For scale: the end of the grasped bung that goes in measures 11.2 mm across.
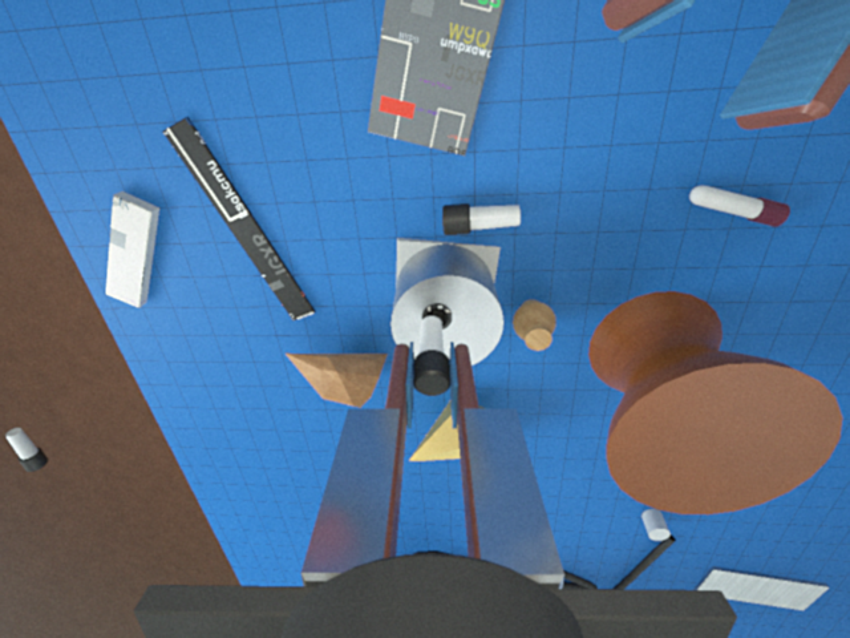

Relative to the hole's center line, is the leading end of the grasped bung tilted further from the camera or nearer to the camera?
nearer
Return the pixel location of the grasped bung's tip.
[431, 324]
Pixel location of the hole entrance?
[437, 317]
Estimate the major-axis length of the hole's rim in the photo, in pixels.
23 px
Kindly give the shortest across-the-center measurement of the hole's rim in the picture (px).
20 px
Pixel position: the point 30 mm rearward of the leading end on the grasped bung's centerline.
[431, 370]
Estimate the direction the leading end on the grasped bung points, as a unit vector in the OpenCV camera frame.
[0.00, -0.64, 0.77]
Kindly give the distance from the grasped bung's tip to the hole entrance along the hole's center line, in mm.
6.1 mm
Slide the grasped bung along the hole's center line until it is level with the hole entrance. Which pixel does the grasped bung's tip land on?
[431, 317]
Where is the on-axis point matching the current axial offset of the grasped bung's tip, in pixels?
[437, 324]
